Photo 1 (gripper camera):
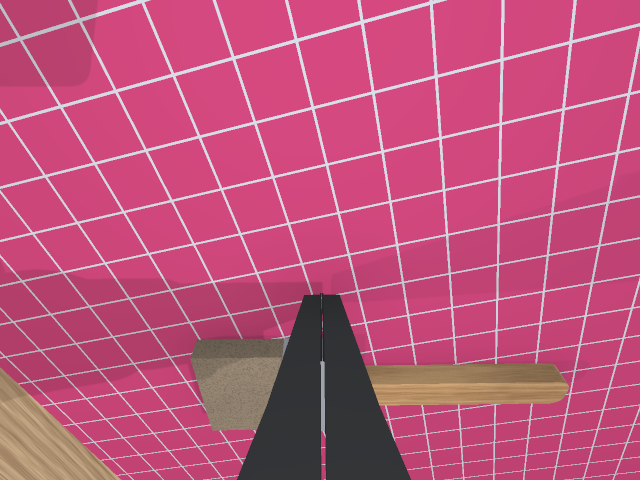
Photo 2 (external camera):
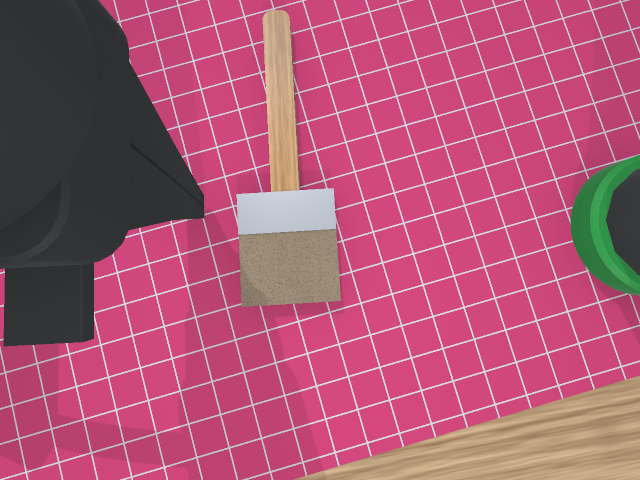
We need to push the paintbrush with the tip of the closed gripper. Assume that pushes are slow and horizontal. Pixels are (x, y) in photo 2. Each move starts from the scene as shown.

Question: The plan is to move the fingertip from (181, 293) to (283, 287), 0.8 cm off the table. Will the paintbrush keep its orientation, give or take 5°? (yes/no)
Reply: no

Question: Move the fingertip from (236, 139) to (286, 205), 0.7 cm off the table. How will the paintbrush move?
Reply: It slides along with almost no turn.

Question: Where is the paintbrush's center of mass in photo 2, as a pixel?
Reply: (286, 193)

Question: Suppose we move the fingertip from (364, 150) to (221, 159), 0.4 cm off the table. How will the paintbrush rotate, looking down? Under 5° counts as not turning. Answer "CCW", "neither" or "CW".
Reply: CCW

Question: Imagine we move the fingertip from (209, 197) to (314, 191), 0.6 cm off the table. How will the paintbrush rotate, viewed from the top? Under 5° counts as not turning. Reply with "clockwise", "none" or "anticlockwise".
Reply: none

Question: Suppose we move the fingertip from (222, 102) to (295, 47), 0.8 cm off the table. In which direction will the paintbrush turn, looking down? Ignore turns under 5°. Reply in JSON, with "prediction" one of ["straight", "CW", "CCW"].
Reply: {"prediction": "CW"}

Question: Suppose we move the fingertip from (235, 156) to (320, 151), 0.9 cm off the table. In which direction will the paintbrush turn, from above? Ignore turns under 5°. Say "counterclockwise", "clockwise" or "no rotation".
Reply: clockwise

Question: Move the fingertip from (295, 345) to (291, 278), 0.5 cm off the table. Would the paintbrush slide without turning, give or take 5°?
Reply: Yes.

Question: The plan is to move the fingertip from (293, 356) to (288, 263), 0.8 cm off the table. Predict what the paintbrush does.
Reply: It slides along with almost no turn.

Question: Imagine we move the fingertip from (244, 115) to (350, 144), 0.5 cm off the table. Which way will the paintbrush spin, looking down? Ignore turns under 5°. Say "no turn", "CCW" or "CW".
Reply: CW

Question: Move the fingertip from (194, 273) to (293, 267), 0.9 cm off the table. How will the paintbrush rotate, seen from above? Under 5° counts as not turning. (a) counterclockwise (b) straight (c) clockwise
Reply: a

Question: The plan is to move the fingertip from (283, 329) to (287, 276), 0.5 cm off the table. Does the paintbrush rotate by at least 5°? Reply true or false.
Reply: false
